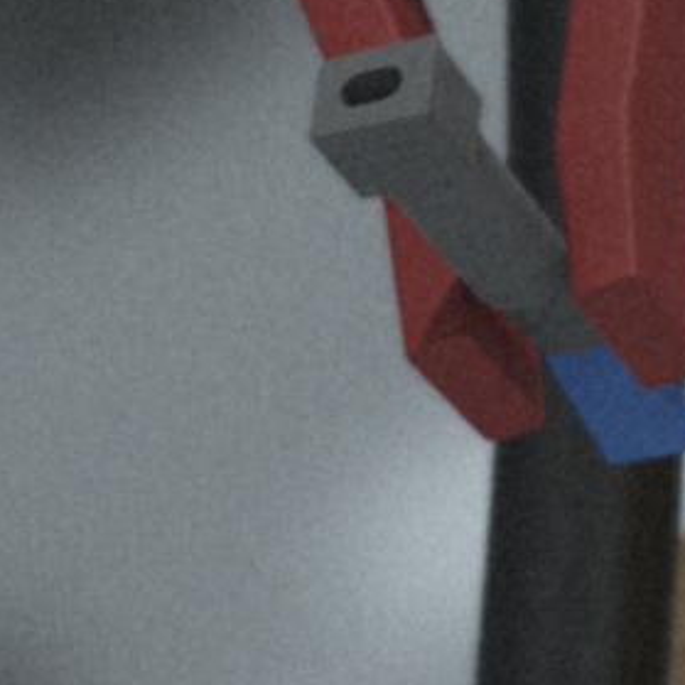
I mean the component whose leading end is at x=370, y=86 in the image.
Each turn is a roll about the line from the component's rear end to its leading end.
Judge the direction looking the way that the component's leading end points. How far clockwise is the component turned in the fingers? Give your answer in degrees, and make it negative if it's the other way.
-10
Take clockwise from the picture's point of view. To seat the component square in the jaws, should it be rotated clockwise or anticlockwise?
anticlockwise
